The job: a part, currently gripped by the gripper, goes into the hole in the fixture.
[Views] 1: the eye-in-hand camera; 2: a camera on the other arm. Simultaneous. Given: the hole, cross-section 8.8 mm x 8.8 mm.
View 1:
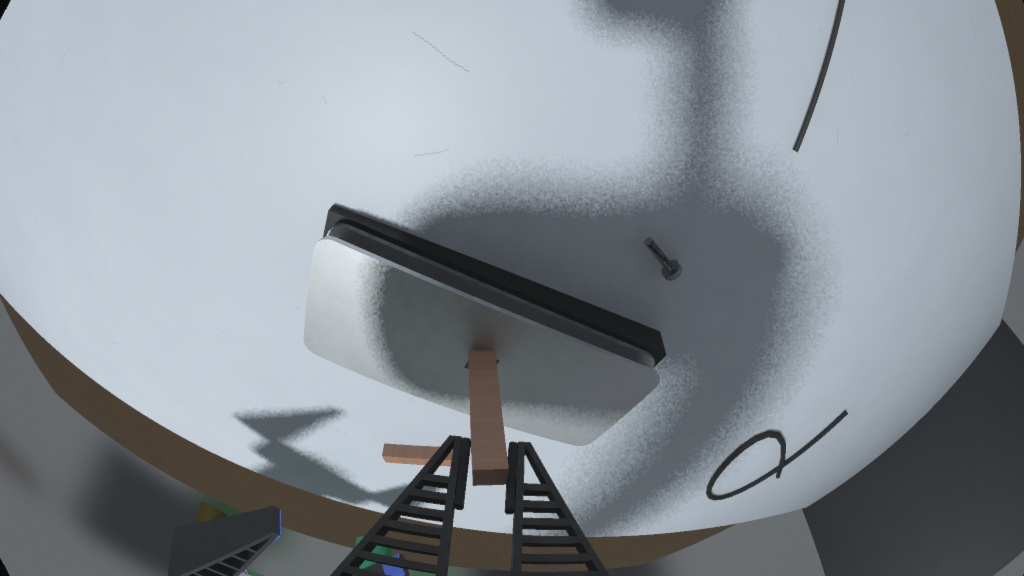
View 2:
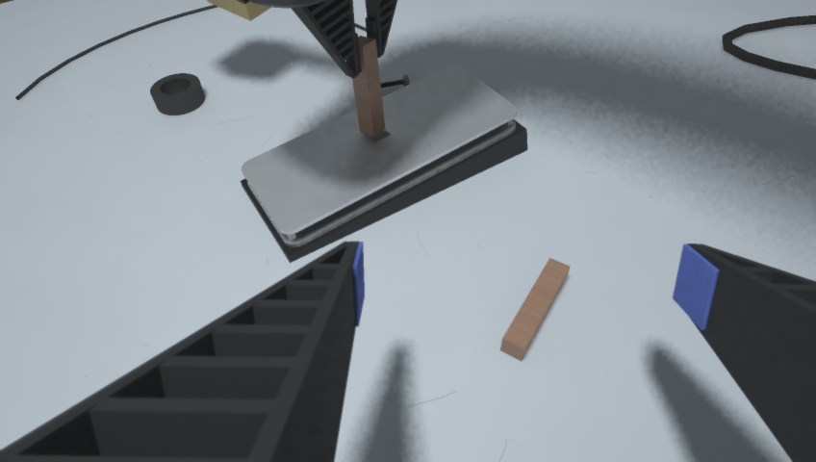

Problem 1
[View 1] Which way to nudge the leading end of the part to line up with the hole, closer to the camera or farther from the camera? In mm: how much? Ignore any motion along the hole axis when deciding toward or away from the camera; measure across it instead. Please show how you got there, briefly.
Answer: View 1: leading end at [481, 360], hole at [481, 364]
View 2: leading end at [372, 130], hole at [377, 133]
Let g be the gap along the axis, d the offset away from view 1's camera, and s the offset to the right in view 1
s ≈ -0.2 mm
In view 1 it looks -1.2 mm out along the axis: 0.73 g + 0.68 d = -1.2
In view 2 it looks 2.0 mm out along the axis: 0.78 g - 0.48 d + 0.41 s = 2.0
Solving: g = 1.0 mm, d = -2.8 mm
So: Farther, 2.8 mm
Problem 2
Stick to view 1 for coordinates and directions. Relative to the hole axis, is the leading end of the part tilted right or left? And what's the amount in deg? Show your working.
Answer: Leading end at [481, 360]
30 mm back along its center line: [487, 439]
If it were straight, that would be at [469, 442]
The difference has a component of 16.5 px right
At about 3.93 px/mm, that's 16.5 / 3.93 = 4.2 mm
Its tail end leans asin(4.2 / 30) = 8° that way, so its leading end points left
So: Left, 8 deg
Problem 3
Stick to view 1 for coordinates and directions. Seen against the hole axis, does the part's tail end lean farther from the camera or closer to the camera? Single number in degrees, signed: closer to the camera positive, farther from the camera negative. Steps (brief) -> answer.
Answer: Leading end at [481, 360]
30 mm back along its center line: [487, 439]
If it were straight, that would be at [469, 442]
The difference has a component of 4.0 px closer to the camera
At about 1.94 px/mm, that's 4.0 / 1.94 = 2.1 mm
Its tail end leans asin(2.1 / 30) = 4° that way, so its leading end points farther from the camera
So: 4
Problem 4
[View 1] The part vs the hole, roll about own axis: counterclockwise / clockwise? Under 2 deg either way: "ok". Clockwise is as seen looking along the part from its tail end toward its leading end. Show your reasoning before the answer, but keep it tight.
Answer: Across its leading end, its midline runs from [468, 360] to [494, 360]
Matched to the hole, that would run from [469, 356] to [493, 363]
So it's rolled about 22° counterclockwise
So: Counterclockwise
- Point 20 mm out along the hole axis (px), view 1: [474, 414]
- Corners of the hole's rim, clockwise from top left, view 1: [474, 350], [499, 360], [488, 376], [464, 367]
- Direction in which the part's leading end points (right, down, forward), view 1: [-0.11, -0.53, 0.84]
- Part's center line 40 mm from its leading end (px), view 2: [361, 43]
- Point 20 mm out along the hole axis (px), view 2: [370, 97]
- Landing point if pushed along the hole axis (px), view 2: [372, 131]
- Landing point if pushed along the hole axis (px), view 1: [481, 358]
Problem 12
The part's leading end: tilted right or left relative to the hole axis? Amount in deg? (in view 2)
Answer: Left, 4 deg
